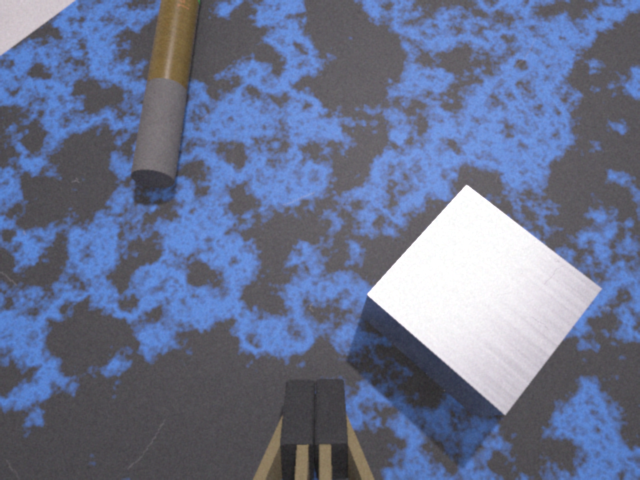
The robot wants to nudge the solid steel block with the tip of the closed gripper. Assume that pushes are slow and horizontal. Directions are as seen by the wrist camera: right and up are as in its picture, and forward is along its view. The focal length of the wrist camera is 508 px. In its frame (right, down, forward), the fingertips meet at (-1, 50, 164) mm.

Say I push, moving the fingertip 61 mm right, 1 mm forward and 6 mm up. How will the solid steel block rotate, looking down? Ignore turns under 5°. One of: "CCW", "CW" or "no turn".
CCW
